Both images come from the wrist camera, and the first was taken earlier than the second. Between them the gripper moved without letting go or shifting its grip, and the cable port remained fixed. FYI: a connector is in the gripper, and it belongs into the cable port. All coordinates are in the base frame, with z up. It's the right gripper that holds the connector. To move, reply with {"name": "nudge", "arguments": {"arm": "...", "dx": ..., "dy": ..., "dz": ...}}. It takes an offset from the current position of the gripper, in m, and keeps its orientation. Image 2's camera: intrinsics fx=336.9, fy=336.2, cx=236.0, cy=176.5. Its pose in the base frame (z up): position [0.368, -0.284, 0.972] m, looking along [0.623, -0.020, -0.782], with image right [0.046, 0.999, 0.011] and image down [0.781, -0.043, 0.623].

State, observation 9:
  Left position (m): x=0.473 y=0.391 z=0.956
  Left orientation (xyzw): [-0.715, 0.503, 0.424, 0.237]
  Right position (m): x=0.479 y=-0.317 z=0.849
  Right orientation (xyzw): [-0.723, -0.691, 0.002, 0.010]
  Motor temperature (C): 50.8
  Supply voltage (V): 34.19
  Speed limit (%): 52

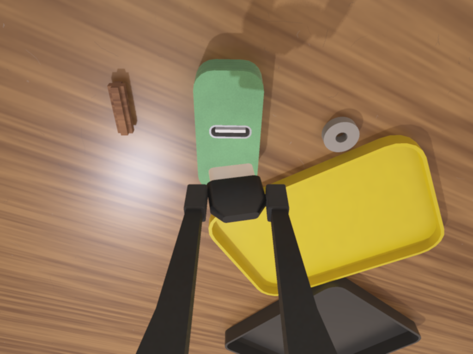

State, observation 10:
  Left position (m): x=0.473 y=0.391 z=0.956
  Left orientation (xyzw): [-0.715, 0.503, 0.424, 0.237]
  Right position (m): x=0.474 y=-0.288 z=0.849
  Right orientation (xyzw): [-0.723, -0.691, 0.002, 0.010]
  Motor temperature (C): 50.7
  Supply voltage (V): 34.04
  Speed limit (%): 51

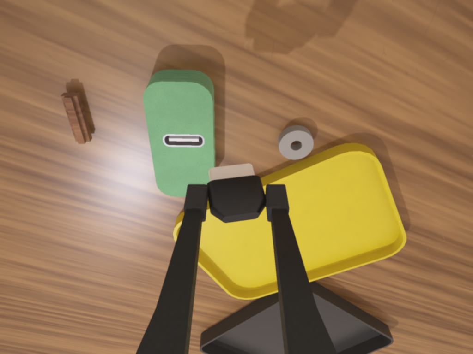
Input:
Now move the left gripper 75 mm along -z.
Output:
{"name": "nudge", "arguments": {"arm": "left", "dx": 0.000, "dy": 0.000, "dz": -0.075}}

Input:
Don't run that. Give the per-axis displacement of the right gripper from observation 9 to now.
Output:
x=-0.005 y=0.029 z=0.000
